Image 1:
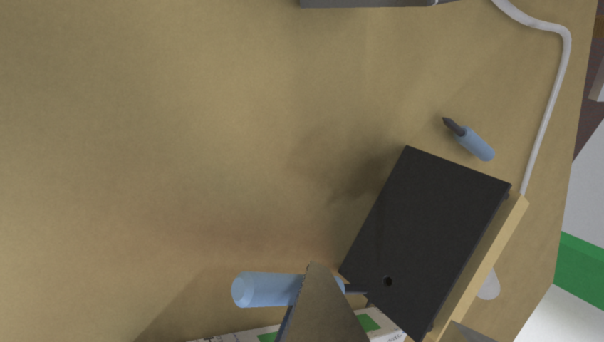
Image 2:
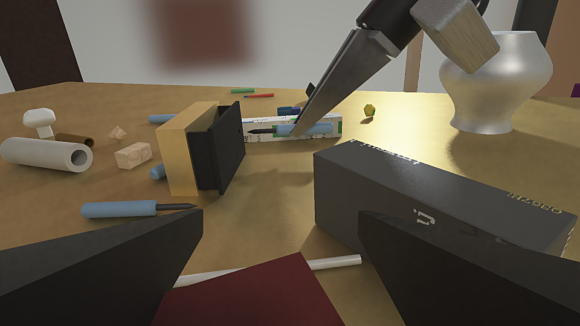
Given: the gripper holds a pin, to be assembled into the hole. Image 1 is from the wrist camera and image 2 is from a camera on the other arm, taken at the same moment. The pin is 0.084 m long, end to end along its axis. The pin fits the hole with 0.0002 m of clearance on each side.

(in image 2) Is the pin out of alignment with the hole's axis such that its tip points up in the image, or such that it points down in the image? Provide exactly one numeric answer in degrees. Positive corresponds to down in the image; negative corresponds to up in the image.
1.3
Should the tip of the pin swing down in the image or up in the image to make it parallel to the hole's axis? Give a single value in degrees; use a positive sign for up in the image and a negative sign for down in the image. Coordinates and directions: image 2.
1.3
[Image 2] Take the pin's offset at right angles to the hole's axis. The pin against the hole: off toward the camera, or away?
away
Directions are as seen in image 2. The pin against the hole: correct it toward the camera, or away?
toward the camera
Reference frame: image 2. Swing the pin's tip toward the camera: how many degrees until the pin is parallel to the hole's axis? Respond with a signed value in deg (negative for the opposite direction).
-0.6
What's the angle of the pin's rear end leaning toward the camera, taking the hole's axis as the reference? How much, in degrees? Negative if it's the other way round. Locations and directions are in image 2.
-0.6
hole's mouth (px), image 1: [387, 281]
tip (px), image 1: [371, 289]
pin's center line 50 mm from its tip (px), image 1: [306, 289]
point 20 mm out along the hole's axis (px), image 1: [366, 279]
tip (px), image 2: [247, 132]
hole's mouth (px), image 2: [239, 131]
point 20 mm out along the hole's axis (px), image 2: [259, 131]
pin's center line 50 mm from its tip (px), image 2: [298, 129]
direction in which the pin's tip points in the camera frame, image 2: [-1.00, 0.04, 0.09]
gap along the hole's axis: 5.8 mm
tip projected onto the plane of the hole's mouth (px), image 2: [241, 132]
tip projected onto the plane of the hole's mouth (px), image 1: [376, 289]
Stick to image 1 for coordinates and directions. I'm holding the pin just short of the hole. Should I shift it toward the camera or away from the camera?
I should shift it toward the camera.
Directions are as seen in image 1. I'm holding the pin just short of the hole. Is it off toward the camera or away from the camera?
It's off away from the camera.
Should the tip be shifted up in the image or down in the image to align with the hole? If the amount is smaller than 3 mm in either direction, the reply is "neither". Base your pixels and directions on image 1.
up
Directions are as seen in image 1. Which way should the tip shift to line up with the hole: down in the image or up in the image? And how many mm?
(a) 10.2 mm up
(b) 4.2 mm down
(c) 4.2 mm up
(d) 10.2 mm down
c
